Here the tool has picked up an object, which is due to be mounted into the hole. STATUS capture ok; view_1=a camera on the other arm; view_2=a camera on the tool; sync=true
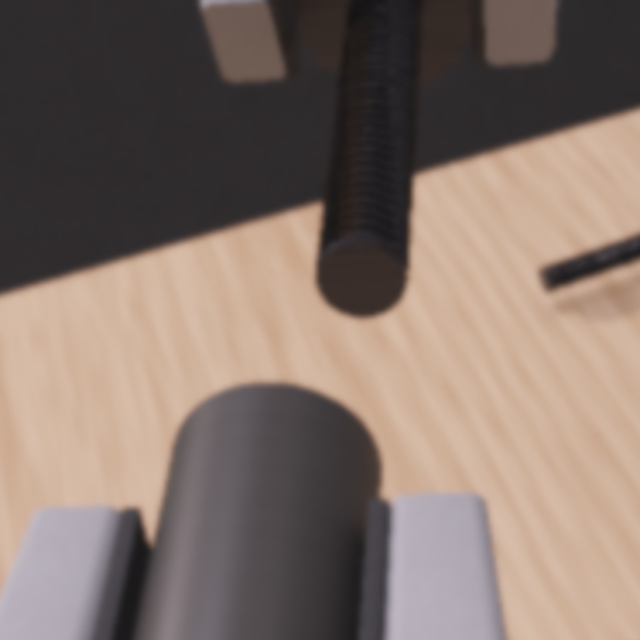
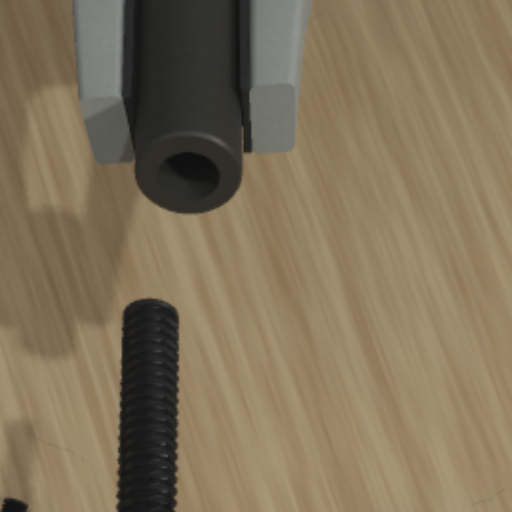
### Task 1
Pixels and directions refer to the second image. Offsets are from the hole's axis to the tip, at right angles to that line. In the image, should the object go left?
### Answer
No
